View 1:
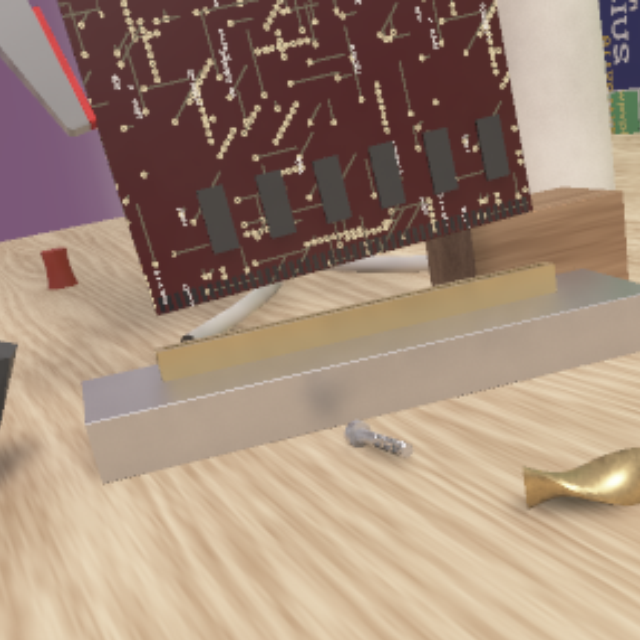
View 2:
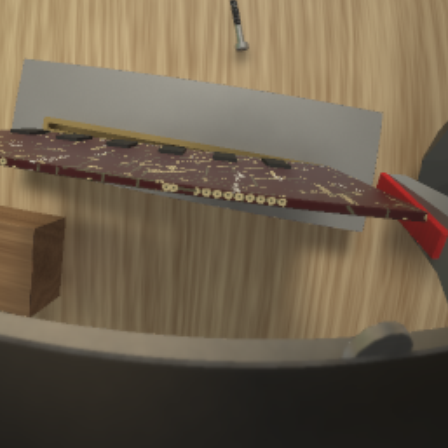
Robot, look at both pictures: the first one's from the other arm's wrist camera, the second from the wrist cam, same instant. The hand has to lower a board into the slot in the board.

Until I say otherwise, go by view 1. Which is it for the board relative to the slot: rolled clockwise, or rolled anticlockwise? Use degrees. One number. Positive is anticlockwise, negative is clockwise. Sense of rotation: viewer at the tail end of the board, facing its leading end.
3
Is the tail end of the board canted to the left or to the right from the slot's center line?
Left
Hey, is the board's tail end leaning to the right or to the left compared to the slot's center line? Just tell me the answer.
Left
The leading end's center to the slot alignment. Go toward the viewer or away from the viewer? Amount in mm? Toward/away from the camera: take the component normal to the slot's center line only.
Toward, 0.2 mm
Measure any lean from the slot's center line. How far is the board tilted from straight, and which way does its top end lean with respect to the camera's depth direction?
3 degrees, top end away from the camera
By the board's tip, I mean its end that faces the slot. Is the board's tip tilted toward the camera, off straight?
Yes.
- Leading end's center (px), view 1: (352,261)
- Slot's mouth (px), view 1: (360,304)
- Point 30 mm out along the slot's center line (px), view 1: (338,177)
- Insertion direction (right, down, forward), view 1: [0.16, 0.90, 0.41]
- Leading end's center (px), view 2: (174,149)
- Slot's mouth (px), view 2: (179,149)
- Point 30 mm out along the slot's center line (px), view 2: (164,148)
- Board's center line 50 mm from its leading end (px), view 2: (148,168)
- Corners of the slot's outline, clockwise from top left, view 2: (53,123), (317,170), (316,176), (52,129)
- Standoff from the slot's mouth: 10.6 mm
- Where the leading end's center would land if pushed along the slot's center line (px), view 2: (179,149)
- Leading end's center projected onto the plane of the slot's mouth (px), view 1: (360,304)
